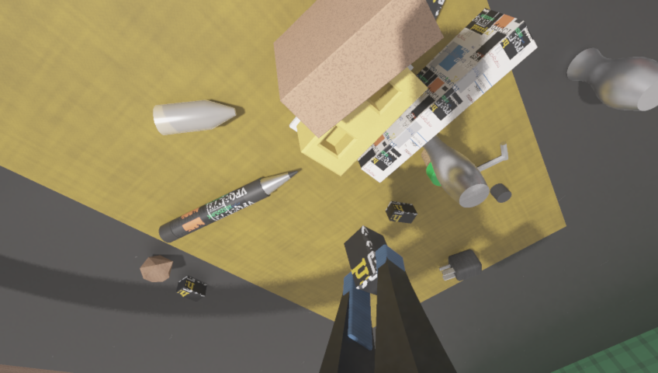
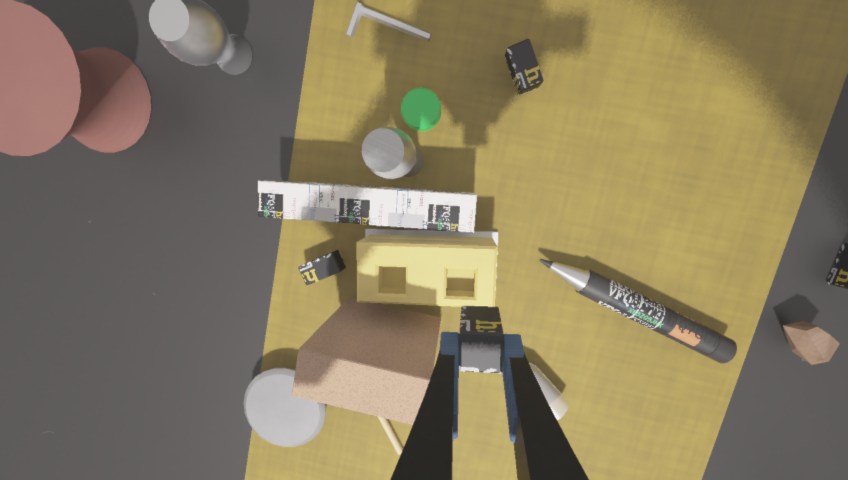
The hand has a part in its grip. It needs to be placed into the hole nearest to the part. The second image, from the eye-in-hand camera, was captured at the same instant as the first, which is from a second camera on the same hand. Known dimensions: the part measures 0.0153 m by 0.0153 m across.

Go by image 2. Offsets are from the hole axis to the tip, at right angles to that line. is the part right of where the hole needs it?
yes

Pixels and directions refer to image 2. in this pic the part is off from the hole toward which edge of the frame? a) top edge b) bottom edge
a

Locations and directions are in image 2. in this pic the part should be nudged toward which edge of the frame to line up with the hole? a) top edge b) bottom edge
b
